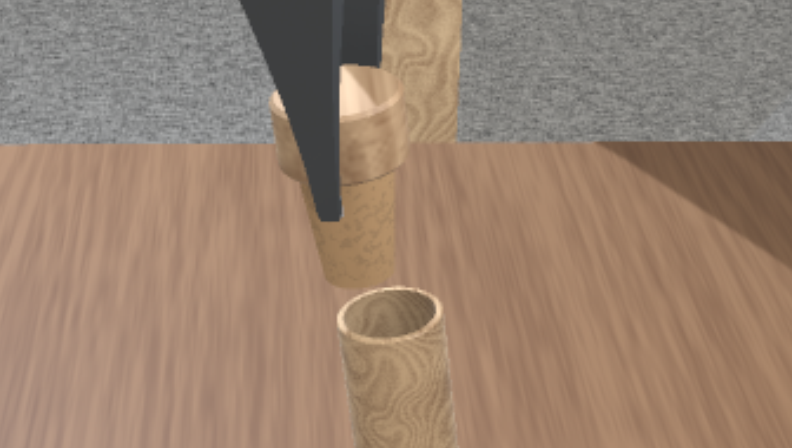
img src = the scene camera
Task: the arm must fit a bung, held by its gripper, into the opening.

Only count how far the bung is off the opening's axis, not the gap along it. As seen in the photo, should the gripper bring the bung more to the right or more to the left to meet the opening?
It should bring it more to the right.
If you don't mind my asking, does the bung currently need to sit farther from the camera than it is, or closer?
closer
